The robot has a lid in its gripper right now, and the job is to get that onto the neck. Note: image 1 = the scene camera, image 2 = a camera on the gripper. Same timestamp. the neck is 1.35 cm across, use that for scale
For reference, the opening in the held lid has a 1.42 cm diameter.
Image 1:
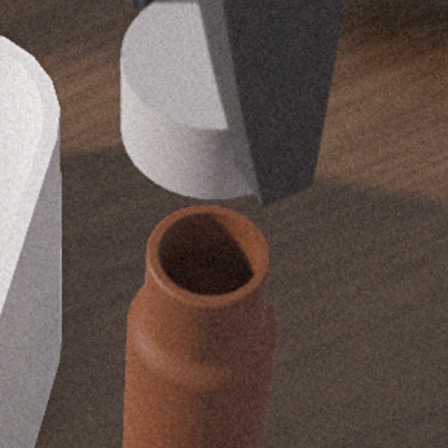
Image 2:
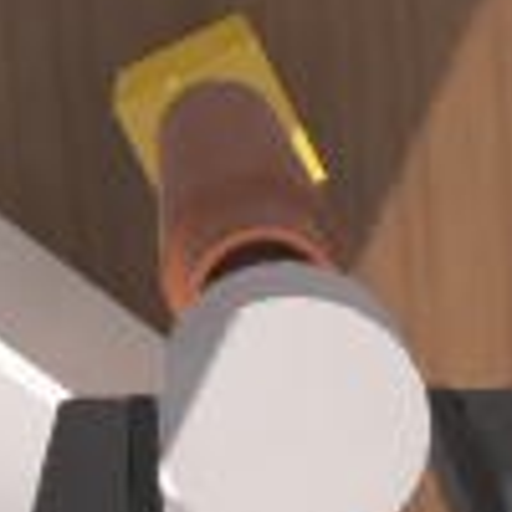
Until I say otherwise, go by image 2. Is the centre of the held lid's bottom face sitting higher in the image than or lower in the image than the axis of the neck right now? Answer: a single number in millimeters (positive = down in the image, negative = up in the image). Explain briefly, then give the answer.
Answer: Leading end at (284, 383), neck at (264, 302)
Gap along the axis ≈ 22.2 mm
Pushed straight on, it lands at (264, 312)
Its miss has a component of 9.2 px down in the image
Scale that way ≈ 11.6 px/mm
Offset = 9.2 / 11.6 = 0.8 mm
Answer: 0.8

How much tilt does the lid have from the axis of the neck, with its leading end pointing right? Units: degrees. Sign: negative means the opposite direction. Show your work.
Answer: Leading end at (284, 383)
10 mm back along its center line: (292, 424)
If it were straight, that would be at (295, 423)
The difference has a component of 2.9 px left
At about 14.85 px/mm, that's 2.9 / 14.85 = 0.2 mm
Its tail end leans asin(0.2 / 10) = 1° that way, so its leading end points right
Answer: 1

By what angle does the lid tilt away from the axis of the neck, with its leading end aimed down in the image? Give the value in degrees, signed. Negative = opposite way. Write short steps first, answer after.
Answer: Leading end at (284, 383)
10 mm back along its center line: (292, 424)
If it were straight, that would be at (295, 423)
The difference has a component of 1.7 px down in the image
At about 14.29 px/mm, that's 1.7 / 14.29 = 0.1 mm
Its tail end leans asin(0.1 / 10) = 1° that way, so its leading end points up in the image
Answer: -1
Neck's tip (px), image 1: (208, 253)
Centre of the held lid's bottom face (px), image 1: (212, 128)
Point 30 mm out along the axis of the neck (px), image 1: (223, 76)
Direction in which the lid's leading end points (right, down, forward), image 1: [0.07, 0.65, 0.76]
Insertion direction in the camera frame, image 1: [0.05, 0.64, 0.77]
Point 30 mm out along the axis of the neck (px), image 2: (292, 402)
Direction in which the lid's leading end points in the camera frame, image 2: [0.04, -0.19, 0.98]
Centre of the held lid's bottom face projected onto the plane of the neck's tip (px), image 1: (202, 256)
